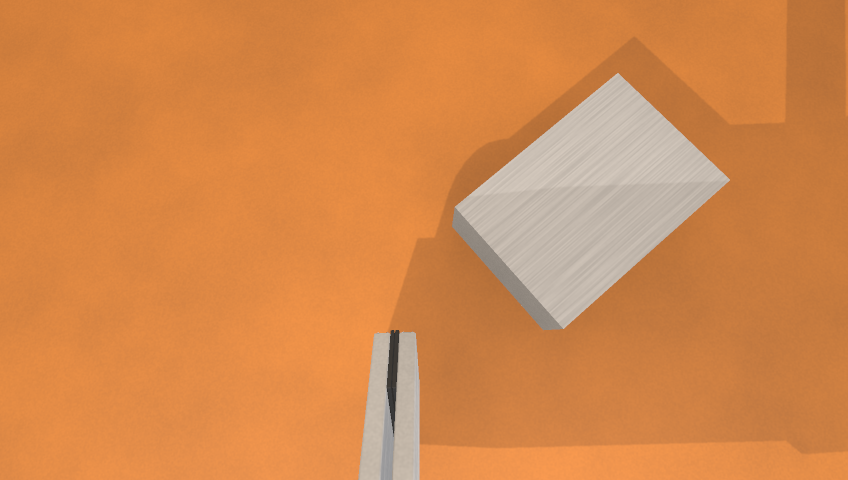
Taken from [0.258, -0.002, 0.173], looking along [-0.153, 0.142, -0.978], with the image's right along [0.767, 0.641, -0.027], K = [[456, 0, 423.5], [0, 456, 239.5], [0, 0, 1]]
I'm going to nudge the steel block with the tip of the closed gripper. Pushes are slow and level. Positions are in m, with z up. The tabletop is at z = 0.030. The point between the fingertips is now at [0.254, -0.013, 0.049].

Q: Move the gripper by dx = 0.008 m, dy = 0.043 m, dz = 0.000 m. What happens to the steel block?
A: It slides along with almost no turn.

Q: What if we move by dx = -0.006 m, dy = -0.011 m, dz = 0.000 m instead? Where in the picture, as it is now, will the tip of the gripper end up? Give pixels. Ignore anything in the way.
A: [354, 374]
